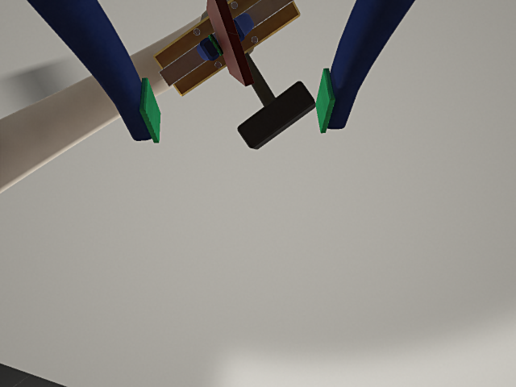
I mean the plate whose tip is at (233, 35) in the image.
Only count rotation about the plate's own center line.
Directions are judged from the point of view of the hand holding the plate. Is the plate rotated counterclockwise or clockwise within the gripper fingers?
counterclockwise
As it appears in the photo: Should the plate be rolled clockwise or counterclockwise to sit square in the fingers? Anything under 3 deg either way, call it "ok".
counterclockwise
